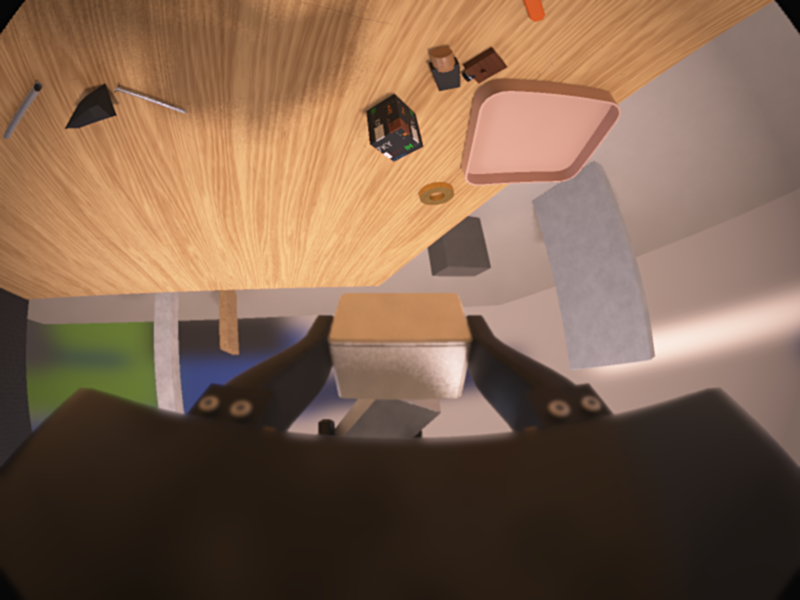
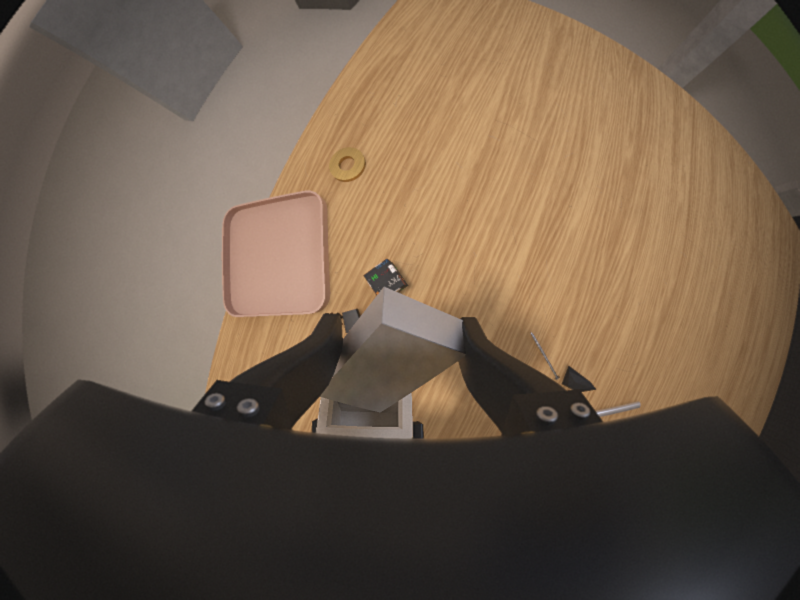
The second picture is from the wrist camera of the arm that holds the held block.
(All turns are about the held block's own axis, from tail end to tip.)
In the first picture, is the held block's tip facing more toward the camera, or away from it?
toward
